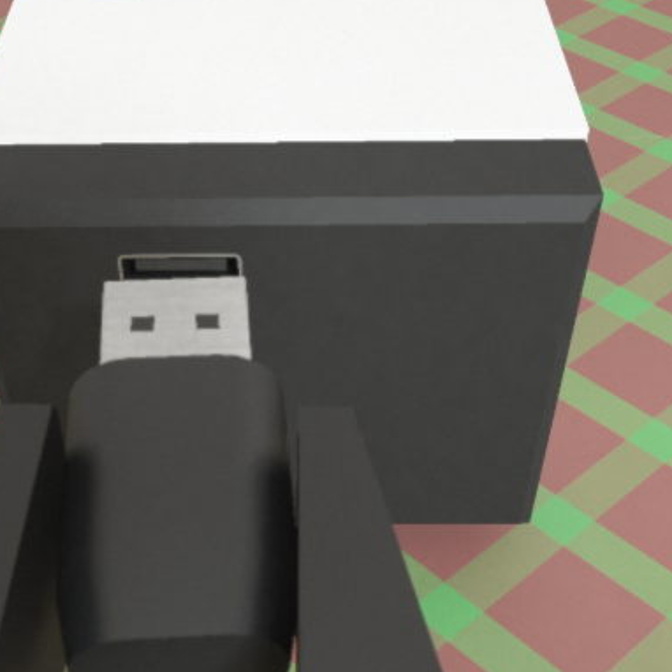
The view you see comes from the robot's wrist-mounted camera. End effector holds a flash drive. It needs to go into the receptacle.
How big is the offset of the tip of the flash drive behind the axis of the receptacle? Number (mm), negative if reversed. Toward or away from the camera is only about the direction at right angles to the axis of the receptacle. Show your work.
Leading end at (176, 297), receptacle at (181, 276)
Gap along the axis ≈ 19.9 mm
Pushed straight in, it lands at (190, 174)
Its miss has a component of 101.7 px toward the viewer
Scale that way ≈ 8.46 px/mm
Offset = 101.7 / 8.46 = 12.0 mm
=> -12.0

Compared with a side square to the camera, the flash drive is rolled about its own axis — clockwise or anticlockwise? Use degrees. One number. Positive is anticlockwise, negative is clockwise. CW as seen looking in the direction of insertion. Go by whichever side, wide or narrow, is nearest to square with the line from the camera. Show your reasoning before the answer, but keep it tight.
Across its leading end, its midline runs from (106, 300) to (246, 295)
Square to the camera, that would run from (106, 297) to (246, 298)
So it's rolled about 4° anticlockwise
=> 4

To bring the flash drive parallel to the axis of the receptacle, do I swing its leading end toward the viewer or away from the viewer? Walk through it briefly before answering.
If it were straight, the flash drive would be seen about 37° from end-on
It's seen about 40° from end-on
Its tail end leans 40 - 37 = 3° away from the viewer, so its leading end points toward the viewer
=> away

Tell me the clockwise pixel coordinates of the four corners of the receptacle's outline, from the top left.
(120, 257), (238, 256), (240, 294), (125, 295)

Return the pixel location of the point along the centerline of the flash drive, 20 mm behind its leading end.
(178, 473)

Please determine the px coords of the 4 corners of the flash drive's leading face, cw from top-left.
(103, 279), (245, 274), (246, 315), (109, 320)

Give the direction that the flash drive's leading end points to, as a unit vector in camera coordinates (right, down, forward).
[-0.07, -0.79, 0.61]

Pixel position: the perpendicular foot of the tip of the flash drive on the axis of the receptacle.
(166, 401)

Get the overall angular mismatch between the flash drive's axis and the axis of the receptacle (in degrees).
6
